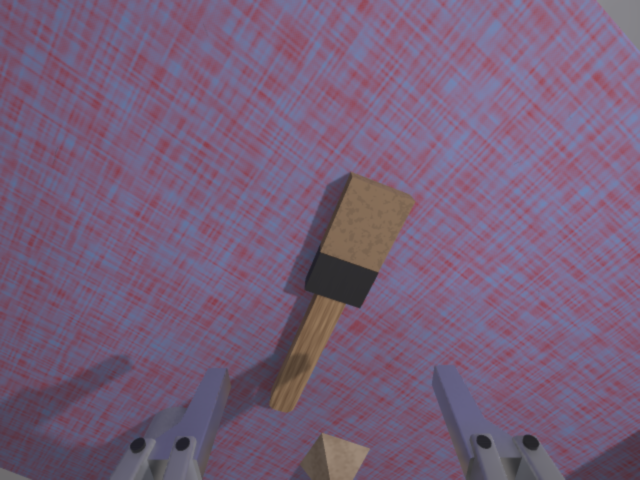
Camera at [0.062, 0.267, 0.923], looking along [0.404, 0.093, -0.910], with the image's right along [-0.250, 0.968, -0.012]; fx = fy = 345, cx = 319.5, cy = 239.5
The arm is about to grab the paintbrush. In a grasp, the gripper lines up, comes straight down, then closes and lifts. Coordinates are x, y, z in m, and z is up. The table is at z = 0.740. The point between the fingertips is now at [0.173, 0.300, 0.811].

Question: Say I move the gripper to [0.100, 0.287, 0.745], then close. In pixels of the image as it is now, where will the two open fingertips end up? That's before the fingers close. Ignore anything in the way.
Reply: [257, 174] and [427, 170]

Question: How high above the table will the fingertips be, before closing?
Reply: 0.005 m

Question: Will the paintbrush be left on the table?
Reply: Yes
